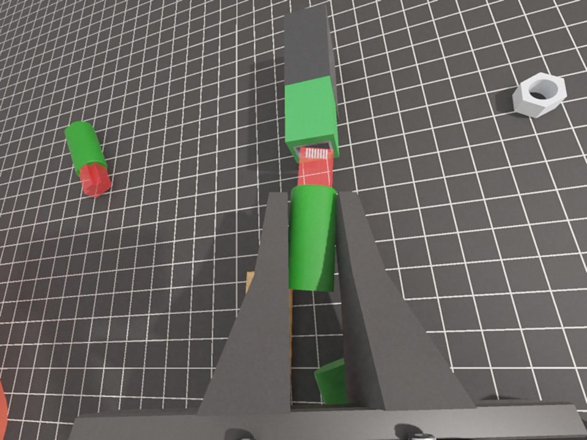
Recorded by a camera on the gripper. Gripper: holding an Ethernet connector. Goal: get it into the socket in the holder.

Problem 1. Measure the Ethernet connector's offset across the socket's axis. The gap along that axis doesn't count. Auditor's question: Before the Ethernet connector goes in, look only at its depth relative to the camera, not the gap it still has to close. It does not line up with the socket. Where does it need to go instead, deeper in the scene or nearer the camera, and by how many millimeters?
Deeper in the scene, 3 mm

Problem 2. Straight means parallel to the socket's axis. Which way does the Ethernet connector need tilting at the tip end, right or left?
Left

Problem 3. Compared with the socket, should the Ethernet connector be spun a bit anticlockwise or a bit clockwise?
anticlockwise

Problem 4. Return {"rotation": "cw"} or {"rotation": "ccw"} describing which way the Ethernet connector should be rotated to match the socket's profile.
{"rotation": "ccw"}

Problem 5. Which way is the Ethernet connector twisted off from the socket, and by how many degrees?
Clockwise, 17°

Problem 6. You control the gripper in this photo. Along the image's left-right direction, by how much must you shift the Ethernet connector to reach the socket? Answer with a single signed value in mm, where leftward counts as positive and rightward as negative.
+1 mm

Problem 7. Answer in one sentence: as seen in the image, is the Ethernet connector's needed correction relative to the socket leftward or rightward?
Its needed correction is leftward.
